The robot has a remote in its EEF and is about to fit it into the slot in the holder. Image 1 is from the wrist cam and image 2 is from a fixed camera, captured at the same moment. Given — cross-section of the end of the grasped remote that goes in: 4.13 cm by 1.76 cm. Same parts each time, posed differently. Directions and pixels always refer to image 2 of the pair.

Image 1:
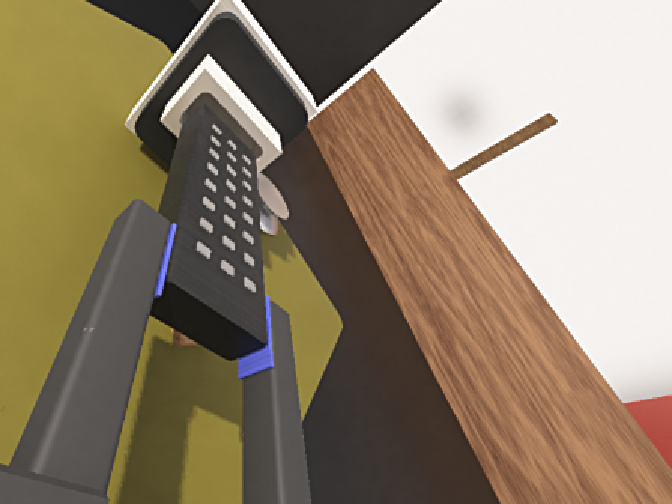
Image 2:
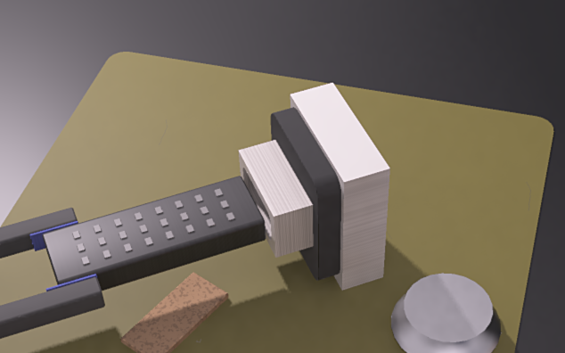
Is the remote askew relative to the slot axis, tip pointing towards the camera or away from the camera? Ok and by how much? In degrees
away, 0.2°
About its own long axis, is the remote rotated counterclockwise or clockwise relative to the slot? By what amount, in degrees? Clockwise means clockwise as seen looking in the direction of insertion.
0.0°
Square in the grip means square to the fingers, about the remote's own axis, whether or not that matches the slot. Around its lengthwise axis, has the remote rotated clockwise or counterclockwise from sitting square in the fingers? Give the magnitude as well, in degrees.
0.0°
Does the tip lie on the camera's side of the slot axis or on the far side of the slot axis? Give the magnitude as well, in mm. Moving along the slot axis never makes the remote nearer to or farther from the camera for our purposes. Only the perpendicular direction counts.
far side, 1.1 mm
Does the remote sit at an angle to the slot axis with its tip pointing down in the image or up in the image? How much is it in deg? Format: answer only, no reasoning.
up, 0.3°
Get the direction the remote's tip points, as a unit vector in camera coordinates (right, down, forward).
[0.93, -0.29, 0.21]

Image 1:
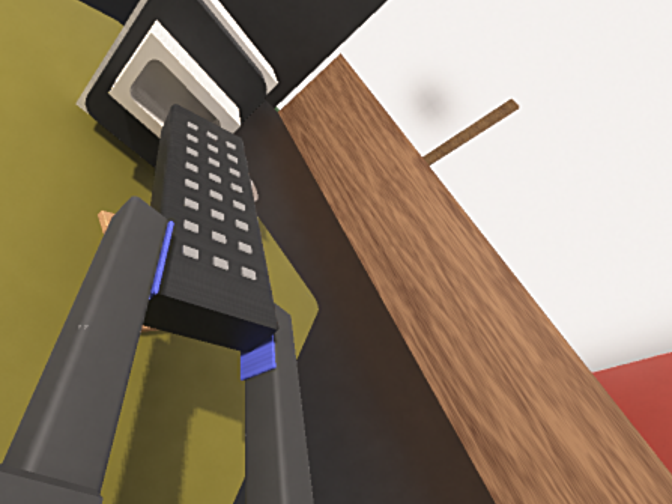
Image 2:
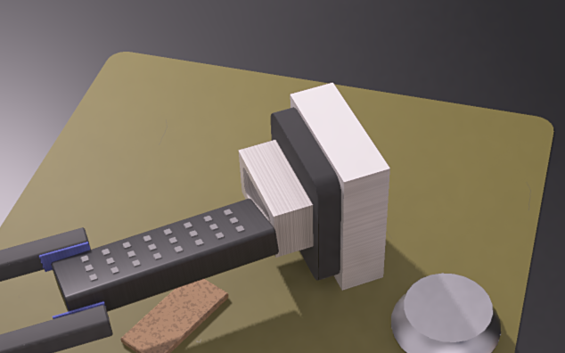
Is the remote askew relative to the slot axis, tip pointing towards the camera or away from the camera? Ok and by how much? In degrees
away, 1.4°
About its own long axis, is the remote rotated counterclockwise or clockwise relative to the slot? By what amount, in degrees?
counterclockwise, 15.8°
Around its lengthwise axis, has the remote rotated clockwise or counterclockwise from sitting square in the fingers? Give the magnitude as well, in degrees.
counterclockwise, 15.9°
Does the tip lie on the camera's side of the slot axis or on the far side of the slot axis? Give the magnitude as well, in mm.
camera's side, 12.1 mm
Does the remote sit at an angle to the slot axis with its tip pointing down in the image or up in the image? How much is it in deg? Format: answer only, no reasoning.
up, 1.5°
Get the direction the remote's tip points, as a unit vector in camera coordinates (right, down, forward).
[0.92, -0.31, 0.23]

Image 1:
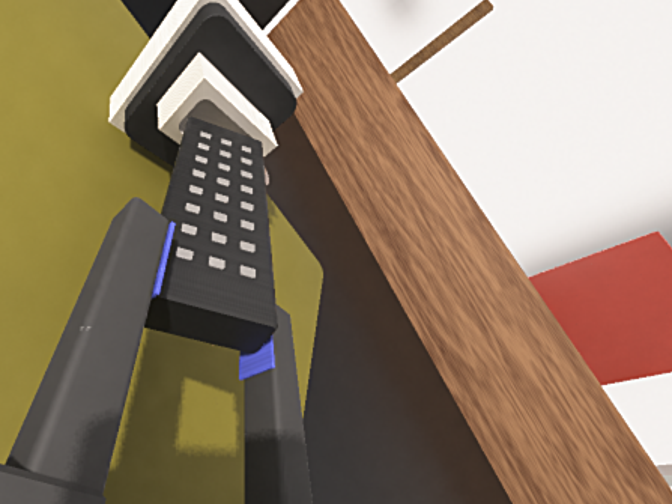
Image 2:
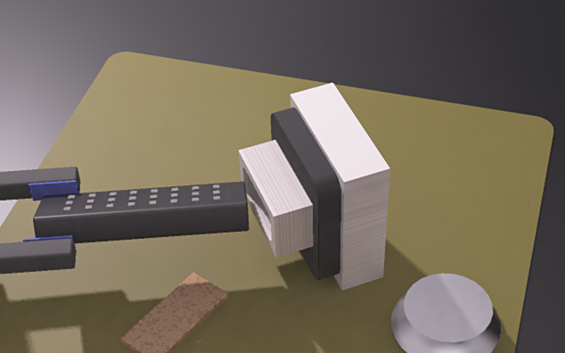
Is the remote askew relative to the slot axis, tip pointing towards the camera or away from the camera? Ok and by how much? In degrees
towards, 10.4°
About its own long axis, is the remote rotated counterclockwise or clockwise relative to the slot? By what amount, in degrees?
counterclockwise, 26.2°
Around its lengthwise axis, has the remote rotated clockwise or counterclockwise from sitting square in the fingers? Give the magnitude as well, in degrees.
counterclockwise, 26.2°
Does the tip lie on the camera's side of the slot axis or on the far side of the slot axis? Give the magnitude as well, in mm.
far side, 0.5 mm
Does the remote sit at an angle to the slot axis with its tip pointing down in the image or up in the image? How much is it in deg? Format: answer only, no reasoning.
down, 12.3°
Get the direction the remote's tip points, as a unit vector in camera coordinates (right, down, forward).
[1.00, -0.07, 0.04]

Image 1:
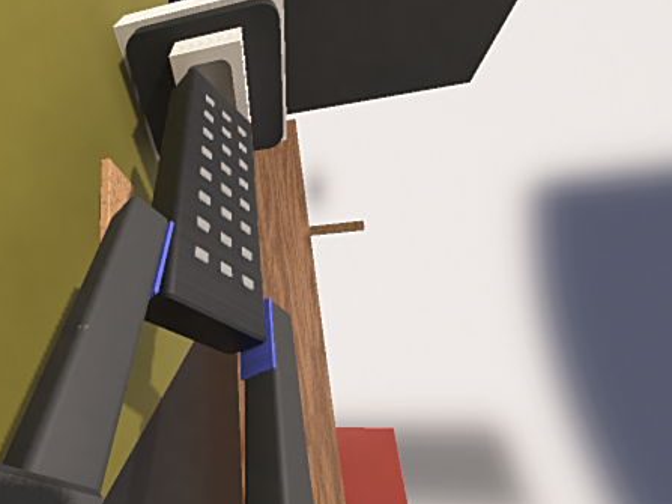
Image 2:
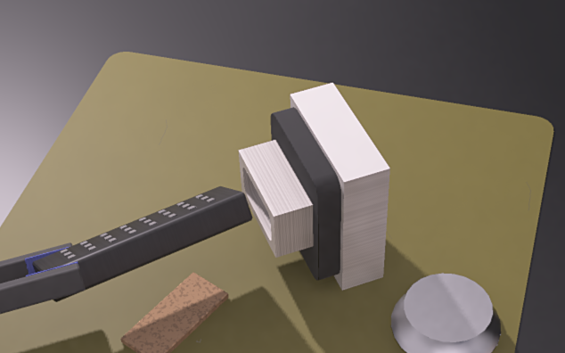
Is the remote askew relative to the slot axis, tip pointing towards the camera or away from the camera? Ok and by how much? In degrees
away, 5.8°
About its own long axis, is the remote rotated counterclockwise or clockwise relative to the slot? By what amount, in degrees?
counterclockwise, 34.9°
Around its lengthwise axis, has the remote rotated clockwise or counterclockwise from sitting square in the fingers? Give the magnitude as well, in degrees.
clockwise, 0.5°
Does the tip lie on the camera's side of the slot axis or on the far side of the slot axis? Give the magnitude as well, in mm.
far side, 3.6 mm
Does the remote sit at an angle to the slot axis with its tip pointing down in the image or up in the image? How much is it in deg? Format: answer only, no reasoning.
up, 5.7°
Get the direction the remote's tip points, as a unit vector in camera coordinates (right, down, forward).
[0.88, -0.38, 0.30]
